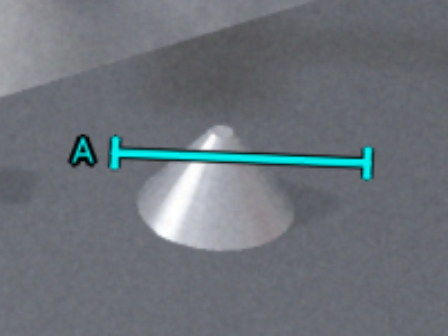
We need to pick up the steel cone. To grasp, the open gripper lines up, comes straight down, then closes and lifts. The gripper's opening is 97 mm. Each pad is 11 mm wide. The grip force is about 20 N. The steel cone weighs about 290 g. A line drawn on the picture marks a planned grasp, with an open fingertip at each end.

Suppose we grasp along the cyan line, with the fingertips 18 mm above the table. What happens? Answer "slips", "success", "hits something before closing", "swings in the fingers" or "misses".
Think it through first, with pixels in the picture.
Open fingertips: (115, 152) and (367, 163)
Way in: clear.
The fingers overlap it by 16 mm from their tips.
They meet a corner or a slope.
That's too steep for friction to hold.
Answer: slips
